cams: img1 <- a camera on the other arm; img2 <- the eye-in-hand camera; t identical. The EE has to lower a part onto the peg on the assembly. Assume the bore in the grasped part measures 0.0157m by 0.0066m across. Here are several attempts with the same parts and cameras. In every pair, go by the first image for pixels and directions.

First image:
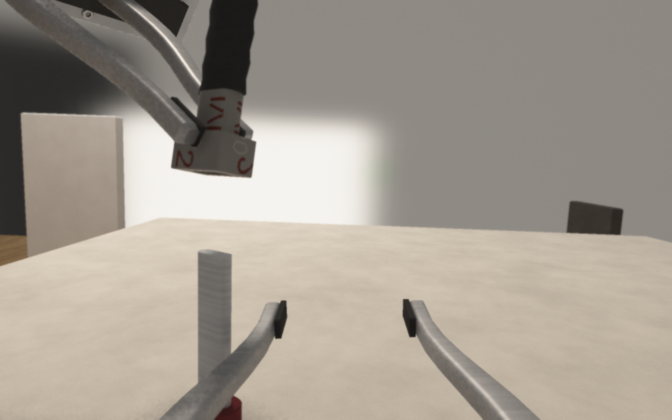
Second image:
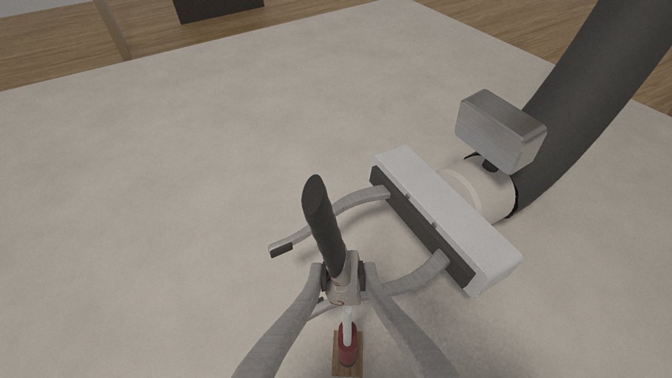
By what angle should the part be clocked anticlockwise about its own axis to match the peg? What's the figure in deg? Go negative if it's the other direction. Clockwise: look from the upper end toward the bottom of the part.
0.6
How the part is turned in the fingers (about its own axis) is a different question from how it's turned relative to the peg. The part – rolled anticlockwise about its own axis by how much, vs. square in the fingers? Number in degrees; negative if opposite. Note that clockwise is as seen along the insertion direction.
-3.6
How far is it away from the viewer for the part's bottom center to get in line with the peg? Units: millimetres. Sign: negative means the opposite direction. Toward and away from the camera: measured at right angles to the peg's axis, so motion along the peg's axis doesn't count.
-2
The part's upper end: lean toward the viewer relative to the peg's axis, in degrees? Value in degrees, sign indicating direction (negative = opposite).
-6.7
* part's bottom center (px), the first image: (211, 173)
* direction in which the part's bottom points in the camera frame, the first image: [-0.12, 0.99, -0.03]
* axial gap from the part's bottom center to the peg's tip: 27 mm

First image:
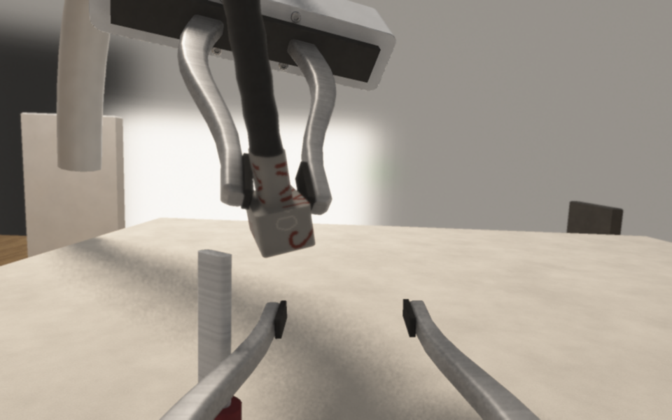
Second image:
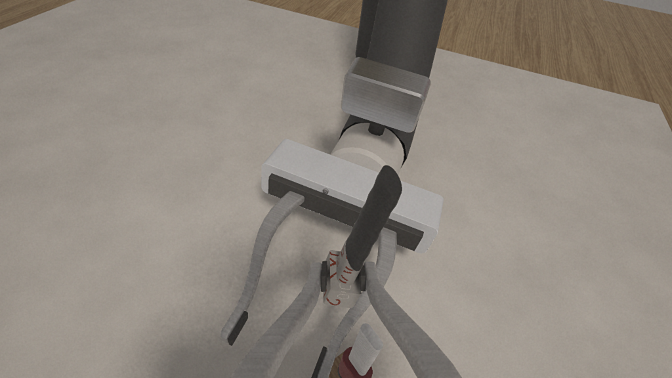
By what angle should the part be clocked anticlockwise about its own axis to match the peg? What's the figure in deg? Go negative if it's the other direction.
36.7
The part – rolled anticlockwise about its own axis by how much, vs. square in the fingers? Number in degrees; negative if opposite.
1.9
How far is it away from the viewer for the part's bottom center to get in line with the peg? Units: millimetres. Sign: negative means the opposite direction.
19
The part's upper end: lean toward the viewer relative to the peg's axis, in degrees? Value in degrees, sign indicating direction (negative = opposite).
12.2
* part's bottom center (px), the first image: (280, 236)
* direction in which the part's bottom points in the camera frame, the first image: [0.11, 0.93, 0.35]
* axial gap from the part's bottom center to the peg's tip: 9 mm

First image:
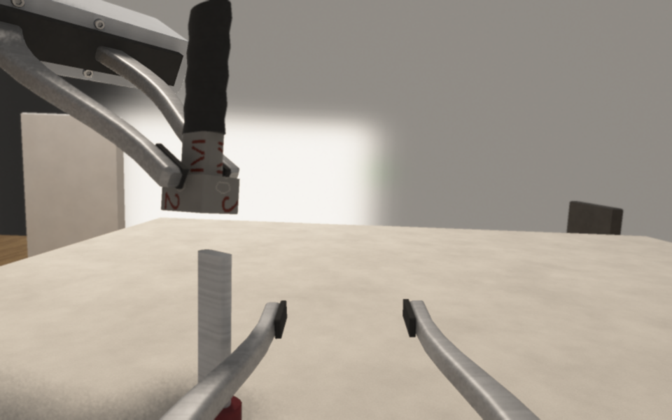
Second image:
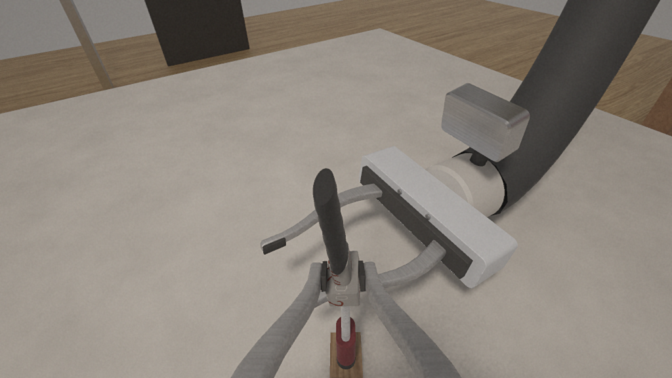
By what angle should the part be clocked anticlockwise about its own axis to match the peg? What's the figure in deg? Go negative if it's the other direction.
3.6
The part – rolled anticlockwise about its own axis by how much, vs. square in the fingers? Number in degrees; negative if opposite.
-3.4
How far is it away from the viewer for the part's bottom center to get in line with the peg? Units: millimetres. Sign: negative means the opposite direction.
-6
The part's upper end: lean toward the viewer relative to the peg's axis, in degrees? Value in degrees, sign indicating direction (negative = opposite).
-6.3
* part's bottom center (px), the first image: (199, 212)
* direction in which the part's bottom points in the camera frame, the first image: [-0.05, 1.00, 0.00]
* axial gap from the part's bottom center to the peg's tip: 13 mm
